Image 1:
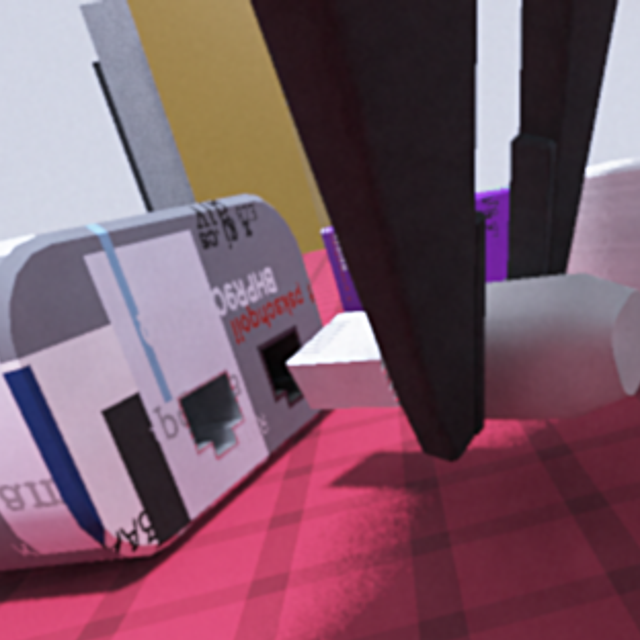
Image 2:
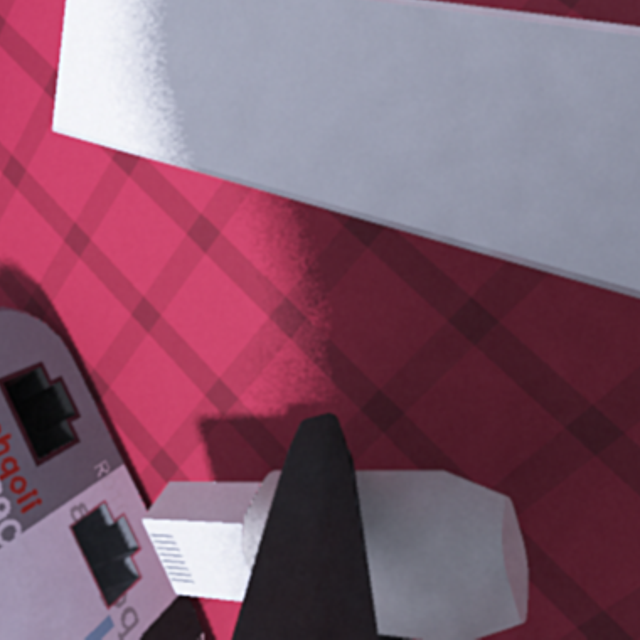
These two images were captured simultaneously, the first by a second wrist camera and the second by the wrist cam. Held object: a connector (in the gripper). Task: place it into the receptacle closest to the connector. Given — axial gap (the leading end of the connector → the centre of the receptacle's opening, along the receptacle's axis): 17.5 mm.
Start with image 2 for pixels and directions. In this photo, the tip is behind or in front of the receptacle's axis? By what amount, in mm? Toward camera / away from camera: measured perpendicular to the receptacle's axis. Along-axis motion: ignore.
3.9 mm in front

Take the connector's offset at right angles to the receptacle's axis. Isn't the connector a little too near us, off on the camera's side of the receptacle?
Yes

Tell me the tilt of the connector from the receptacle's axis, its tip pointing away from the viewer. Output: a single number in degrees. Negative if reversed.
-6

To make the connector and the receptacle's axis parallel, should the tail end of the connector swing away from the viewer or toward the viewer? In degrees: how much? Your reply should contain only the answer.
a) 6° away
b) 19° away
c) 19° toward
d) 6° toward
d

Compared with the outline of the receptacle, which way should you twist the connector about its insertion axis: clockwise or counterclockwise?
Twist it clockwise.

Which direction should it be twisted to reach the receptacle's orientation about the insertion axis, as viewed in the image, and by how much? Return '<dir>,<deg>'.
clockwise,15

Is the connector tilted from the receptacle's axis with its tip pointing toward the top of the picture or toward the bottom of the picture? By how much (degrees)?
17° up
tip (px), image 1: [324, 361]
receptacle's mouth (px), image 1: [212, 409]
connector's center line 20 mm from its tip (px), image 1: [455, 353]
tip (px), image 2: [171, 536]
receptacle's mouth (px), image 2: [106, 552]
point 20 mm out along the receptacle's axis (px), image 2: [203, 517]
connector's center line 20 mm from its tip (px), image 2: [313, 545]
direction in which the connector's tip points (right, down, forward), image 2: [-0.86, 0.17, 0.49]
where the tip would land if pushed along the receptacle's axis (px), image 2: [86, 566]
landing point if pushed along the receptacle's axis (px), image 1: [203, 380]

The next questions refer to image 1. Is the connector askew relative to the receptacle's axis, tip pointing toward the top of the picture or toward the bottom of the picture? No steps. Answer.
up

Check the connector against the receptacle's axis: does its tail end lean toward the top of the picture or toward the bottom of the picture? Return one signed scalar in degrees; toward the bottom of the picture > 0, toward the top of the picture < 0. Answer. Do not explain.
+5
